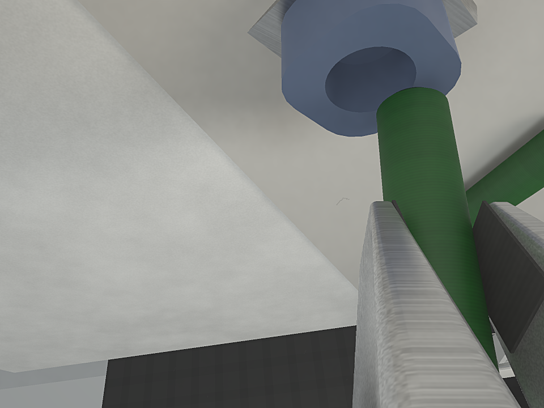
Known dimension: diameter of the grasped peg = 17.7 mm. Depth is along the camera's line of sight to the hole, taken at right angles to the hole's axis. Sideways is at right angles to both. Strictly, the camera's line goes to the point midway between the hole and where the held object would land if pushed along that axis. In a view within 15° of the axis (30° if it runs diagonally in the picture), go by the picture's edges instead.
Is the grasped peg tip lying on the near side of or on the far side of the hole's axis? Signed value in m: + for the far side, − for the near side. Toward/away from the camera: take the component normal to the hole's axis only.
0.0103
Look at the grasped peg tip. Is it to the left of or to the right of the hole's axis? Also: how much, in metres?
right, 0.0088 m
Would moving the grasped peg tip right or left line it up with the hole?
left
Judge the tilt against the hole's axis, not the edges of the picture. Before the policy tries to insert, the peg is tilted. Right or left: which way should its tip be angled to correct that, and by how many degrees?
Left, 2.9 degrees
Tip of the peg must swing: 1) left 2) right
1
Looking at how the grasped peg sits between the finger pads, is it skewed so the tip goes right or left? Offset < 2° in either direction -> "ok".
right
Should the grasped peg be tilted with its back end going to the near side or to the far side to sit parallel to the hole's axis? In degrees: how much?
near side, 0.5°
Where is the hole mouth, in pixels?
(369, 82)
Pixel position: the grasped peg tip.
(410, 105)
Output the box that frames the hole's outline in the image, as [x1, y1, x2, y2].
[325, 46, 415, 112]
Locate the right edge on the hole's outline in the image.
(416, 70)
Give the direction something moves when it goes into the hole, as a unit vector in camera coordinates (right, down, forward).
[0.01, -0.89, 0.46]
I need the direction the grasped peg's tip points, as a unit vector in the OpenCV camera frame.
[0.05, -0.90, 0.44]
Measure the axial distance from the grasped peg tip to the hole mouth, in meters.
0.0016 m
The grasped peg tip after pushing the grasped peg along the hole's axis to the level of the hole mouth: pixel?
(409, 100)
